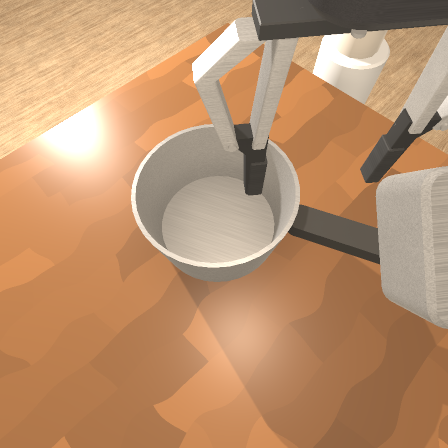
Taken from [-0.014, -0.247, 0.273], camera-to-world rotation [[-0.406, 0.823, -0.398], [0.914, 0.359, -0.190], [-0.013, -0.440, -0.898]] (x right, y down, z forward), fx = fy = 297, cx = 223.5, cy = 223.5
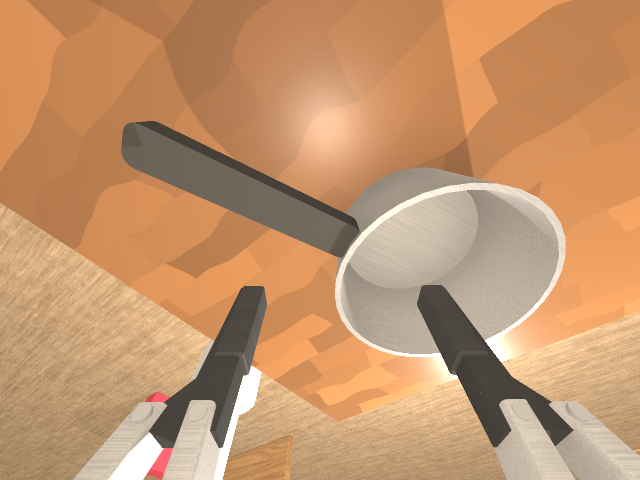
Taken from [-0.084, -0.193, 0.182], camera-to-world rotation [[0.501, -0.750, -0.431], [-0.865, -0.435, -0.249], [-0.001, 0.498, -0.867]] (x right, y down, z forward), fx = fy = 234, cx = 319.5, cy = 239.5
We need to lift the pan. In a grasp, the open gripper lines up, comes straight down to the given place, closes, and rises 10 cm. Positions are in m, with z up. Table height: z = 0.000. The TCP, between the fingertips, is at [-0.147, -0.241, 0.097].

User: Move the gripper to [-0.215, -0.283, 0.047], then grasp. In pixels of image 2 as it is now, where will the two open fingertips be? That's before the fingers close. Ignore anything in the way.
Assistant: [291, 324] and [379, 324]

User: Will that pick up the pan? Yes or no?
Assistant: No

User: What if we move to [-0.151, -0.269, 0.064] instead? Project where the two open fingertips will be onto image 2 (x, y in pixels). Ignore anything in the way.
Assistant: [313, 279] and [427, 279]

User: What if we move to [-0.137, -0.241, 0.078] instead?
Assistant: [281, 258] and [418, 257]

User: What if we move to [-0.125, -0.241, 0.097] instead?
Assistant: [285, 264] and [452, 263]

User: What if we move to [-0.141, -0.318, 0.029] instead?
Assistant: [373, 267] and [464, 266]
